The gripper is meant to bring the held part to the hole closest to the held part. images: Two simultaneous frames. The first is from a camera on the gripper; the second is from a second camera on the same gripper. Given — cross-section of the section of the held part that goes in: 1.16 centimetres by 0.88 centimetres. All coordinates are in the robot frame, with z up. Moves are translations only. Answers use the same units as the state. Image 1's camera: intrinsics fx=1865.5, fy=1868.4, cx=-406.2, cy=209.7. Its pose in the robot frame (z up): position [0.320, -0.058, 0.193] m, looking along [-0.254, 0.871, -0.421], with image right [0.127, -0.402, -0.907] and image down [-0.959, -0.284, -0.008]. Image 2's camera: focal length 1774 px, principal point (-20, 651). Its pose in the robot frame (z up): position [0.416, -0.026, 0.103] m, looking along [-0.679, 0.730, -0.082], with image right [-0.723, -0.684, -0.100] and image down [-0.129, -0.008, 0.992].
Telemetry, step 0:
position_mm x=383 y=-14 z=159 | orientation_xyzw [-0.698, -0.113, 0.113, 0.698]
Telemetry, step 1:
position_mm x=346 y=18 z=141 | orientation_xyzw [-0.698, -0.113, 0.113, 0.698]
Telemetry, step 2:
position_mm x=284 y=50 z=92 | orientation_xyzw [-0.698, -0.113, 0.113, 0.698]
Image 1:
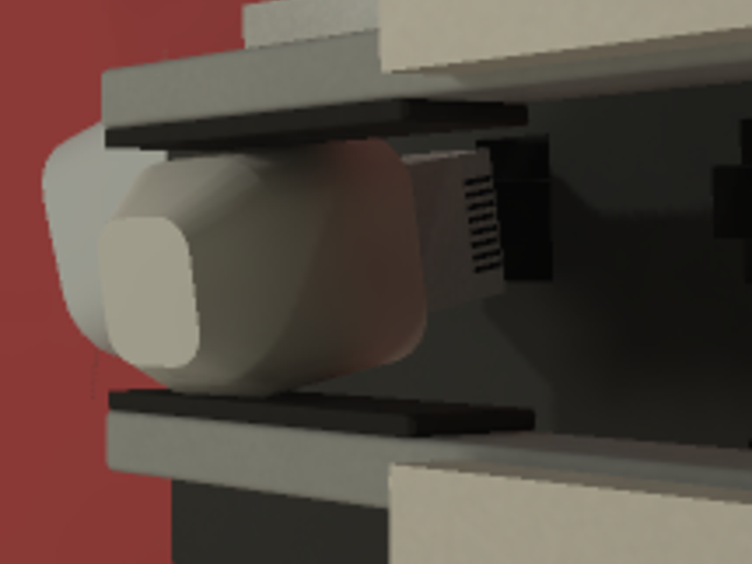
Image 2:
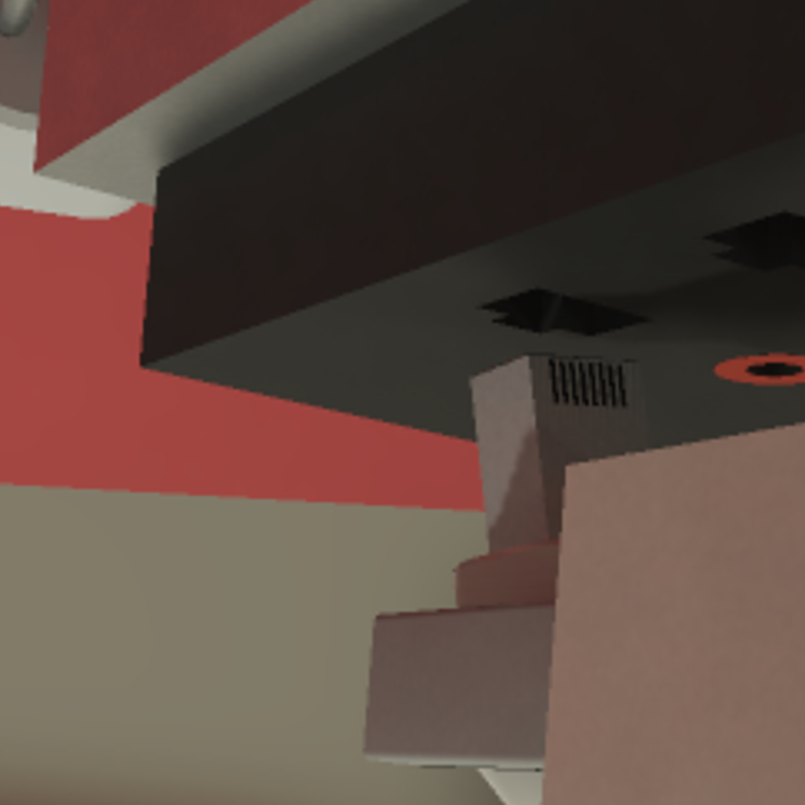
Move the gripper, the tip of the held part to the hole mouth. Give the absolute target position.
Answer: x=285 y=49 z=88
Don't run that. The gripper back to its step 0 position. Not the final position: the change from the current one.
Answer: x=99 y=-64 z=67
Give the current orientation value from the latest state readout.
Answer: [-0.698, -0.113, 0.113, 0.698]
